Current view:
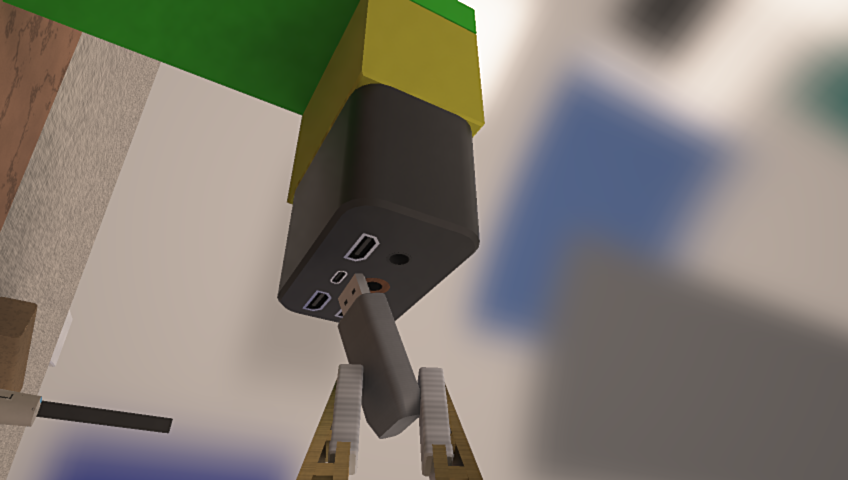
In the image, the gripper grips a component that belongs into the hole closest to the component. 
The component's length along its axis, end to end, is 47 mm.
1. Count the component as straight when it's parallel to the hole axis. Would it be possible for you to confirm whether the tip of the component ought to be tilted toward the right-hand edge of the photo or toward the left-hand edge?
It ought to be tilted toward the right-hand edge.
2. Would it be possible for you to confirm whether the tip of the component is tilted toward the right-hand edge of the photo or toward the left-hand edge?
It is tilted toward the left-hand edge.
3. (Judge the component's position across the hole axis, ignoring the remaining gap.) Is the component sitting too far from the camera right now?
Yes
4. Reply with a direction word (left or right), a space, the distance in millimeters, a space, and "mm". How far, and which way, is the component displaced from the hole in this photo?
left 2.5 mm
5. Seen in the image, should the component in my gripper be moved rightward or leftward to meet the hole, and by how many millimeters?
Rightward, 2.5 mm
